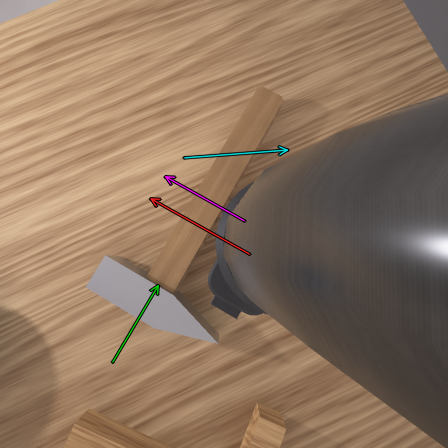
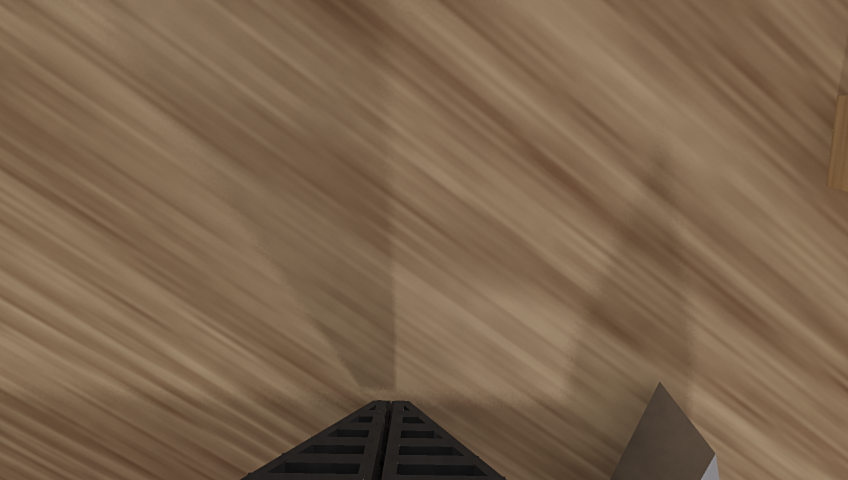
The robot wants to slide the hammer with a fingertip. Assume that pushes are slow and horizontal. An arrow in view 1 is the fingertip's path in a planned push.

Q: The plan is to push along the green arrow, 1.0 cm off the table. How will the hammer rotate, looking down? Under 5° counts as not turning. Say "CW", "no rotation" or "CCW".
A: no rotation

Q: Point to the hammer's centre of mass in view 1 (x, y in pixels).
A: (156, 285)
